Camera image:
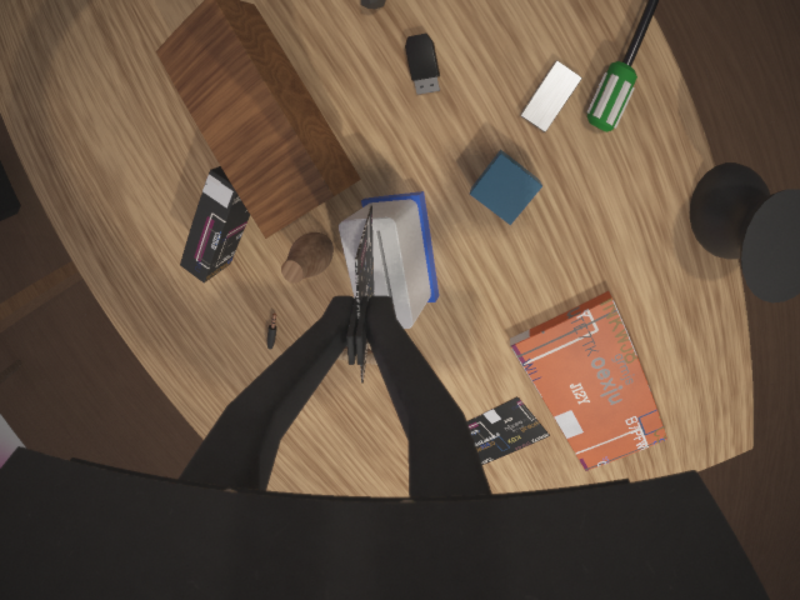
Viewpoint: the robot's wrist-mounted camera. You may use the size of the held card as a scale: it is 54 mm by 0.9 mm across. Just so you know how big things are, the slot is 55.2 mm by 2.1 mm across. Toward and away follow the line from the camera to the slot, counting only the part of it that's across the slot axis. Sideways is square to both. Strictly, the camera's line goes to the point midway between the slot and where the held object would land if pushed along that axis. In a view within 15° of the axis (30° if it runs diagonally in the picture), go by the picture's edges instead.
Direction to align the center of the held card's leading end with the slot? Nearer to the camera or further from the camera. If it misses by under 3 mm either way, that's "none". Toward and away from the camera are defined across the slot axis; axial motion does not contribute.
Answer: further
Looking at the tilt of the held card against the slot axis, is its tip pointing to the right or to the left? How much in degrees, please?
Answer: 12° left
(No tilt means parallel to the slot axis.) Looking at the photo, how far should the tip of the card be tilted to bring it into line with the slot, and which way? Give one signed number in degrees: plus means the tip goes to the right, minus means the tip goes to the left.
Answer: 12°
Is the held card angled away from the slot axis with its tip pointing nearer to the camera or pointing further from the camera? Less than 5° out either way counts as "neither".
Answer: further
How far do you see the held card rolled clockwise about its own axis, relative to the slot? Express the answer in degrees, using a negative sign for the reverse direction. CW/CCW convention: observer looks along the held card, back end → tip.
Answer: +9
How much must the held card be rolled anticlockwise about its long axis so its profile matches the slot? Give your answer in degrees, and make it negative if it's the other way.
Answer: +9
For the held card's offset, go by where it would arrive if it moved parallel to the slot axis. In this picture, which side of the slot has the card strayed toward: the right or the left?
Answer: It has strayed toward the left.
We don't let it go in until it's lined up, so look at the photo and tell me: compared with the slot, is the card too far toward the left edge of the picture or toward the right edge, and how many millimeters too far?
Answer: Toward the left edge, 15 mm
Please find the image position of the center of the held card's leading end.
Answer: (372, 252)
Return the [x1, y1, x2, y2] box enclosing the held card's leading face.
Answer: [370, 208, 374, 293]
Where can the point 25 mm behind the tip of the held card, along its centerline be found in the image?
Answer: (369, 268)
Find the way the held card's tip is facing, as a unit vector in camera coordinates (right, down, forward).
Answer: [0.00, -0.43, 0.90]
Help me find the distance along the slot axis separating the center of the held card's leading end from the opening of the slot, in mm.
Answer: 3
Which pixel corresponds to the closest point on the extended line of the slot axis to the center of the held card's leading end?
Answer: (384, 278)
